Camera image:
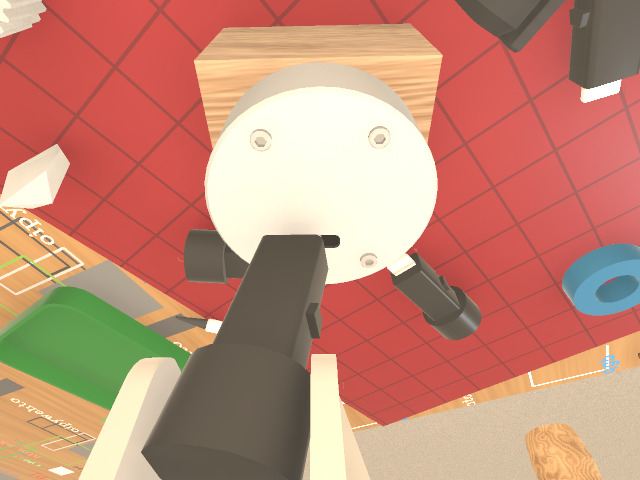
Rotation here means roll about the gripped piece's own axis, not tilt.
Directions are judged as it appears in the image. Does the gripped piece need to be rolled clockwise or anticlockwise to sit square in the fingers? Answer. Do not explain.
Clockwise
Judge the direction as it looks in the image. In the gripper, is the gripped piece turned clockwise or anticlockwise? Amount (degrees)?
7.3° anticlockwise
